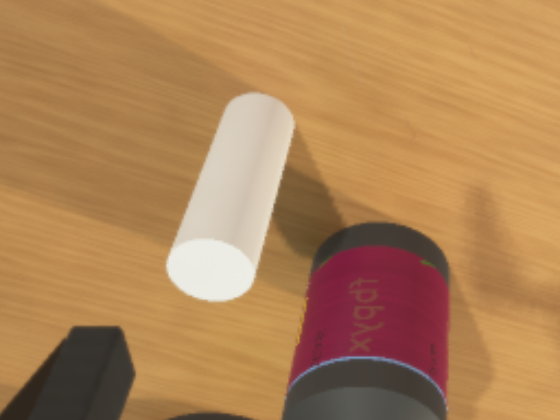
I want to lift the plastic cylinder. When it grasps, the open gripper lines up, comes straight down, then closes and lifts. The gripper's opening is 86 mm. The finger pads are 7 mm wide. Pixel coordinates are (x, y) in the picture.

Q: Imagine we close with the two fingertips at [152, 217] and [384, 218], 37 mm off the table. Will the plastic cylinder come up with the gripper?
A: No
